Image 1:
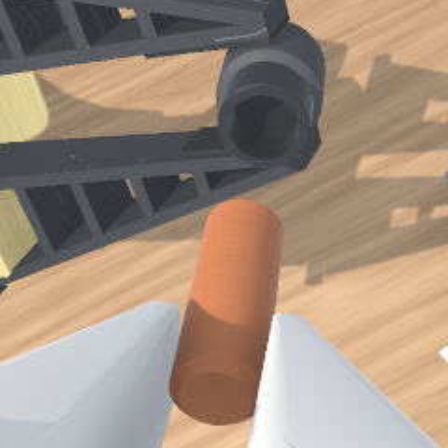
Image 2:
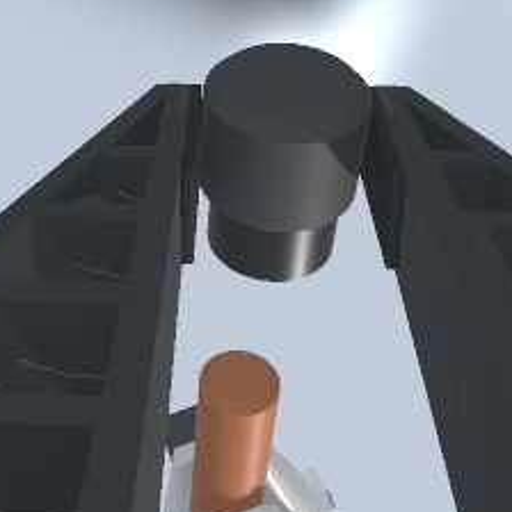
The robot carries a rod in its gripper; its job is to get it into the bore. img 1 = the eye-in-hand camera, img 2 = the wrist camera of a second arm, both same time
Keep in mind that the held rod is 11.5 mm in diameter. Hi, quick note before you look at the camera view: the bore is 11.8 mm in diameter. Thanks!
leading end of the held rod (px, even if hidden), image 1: (245, 227)
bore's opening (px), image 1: (263, 128)
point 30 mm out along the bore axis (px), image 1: (244, 230)
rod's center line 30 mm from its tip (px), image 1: (221, 366)
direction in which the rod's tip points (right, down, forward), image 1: [0.06, -0.65, 0.75]
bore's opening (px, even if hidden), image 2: (269, 238)
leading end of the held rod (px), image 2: (240, 376)
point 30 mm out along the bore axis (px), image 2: (251, 389)
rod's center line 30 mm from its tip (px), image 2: (227, 493)
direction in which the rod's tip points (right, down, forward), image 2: [0.02, -0.78, -0.63]
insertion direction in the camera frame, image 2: [0.02, -0.79, -0.62]
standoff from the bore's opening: 26 mm
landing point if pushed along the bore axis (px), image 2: (255, 242)
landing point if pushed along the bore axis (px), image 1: (262, 138)
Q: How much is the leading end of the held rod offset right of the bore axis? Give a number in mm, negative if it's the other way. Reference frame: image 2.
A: -2
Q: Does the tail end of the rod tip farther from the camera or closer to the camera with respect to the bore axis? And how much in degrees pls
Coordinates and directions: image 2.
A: farther, 1°
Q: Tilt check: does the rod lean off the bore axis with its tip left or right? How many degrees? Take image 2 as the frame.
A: 0°
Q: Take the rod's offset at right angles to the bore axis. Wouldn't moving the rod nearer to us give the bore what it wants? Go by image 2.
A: No
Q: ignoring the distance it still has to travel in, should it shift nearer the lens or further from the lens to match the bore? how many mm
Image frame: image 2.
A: further from the lens, 1 mm
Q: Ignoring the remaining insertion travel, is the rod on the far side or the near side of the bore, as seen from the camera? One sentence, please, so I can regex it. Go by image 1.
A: It is on the far side.
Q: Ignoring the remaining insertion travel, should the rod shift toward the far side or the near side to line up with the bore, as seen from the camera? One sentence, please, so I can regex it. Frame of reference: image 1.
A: It should shift toward the near side.
